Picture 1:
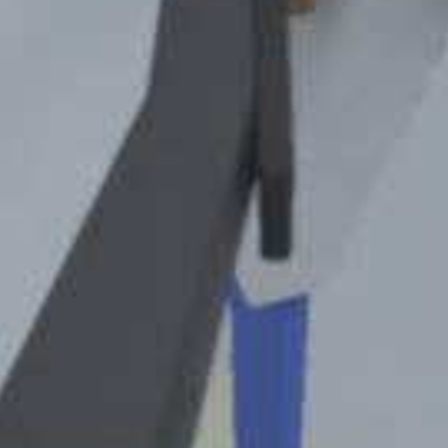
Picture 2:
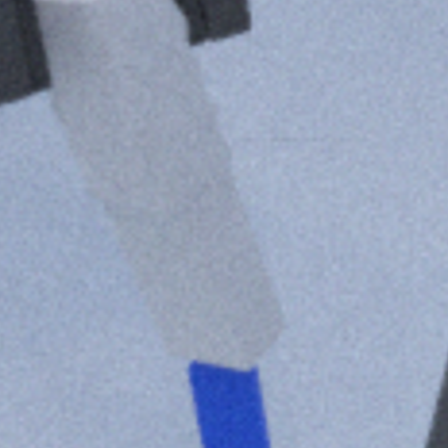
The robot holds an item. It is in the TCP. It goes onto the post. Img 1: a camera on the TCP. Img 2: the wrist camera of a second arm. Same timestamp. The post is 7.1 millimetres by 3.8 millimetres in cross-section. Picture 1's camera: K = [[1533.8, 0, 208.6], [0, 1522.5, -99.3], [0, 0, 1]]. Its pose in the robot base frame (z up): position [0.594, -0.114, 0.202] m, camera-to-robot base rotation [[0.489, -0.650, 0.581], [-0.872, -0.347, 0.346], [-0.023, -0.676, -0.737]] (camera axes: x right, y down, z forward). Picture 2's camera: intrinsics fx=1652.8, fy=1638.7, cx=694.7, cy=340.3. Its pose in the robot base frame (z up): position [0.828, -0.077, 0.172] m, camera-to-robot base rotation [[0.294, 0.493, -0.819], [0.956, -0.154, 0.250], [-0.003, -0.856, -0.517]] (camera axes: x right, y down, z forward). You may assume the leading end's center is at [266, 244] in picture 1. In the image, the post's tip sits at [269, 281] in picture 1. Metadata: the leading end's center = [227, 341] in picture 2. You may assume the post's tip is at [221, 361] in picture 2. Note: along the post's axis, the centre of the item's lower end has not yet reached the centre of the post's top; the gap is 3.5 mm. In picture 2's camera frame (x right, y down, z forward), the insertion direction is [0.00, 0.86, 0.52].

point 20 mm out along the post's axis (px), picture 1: [270, 165]
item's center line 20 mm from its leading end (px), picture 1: [315, 117]
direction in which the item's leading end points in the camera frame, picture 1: [-0.18, 0.69, 0.70]
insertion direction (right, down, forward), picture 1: [0.02, 0.68, 0.74]
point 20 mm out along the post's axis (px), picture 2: [193, 206]
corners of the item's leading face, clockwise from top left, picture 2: [207, 310], [290, 326], [249, 373], [165, 356]
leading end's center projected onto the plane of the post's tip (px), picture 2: [232, 366]
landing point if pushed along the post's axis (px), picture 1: [266, 263]

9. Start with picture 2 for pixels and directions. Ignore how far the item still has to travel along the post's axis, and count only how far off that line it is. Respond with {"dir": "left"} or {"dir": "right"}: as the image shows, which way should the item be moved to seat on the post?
{"dir": "left"}

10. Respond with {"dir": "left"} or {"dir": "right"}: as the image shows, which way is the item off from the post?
{"dir": "right"}

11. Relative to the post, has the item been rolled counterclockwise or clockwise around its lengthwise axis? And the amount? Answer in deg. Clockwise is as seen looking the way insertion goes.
26° clockwise

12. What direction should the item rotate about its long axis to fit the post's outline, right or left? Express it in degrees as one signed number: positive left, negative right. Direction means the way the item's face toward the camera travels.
-26

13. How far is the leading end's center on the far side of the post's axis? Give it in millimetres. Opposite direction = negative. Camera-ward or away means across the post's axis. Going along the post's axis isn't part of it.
-1.6

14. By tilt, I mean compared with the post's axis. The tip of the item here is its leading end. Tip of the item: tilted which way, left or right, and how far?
9° to the right

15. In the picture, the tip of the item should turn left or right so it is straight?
left

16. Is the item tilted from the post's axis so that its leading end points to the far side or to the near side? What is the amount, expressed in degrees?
7° to the far side
